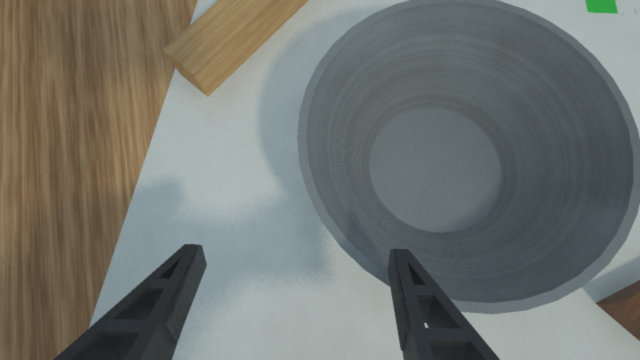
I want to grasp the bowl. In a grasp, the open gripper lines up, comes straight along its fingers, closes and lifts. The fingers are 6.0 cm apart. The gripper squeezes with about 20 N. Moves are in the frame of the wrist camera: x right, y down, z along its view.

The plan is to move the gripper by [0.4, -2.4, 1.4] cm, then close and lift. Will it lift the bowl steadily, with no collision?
No
